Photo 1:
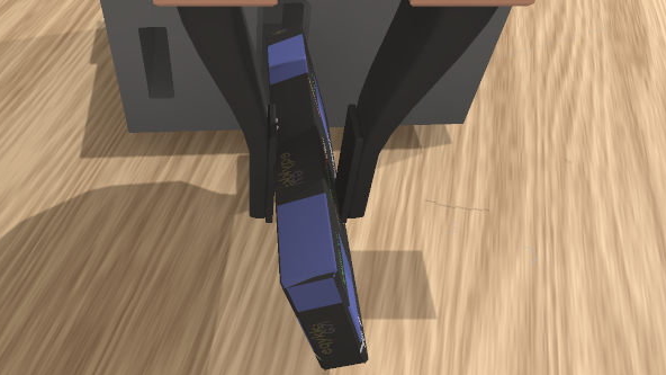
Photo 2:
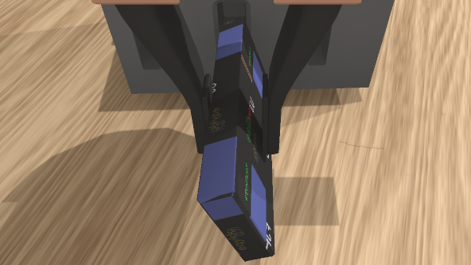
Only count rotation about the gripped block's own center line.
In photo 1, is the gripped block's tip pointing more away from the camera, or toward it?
away

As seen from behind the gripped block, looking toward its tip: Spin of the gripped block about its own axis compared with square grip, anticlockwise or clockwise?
anticlockwise
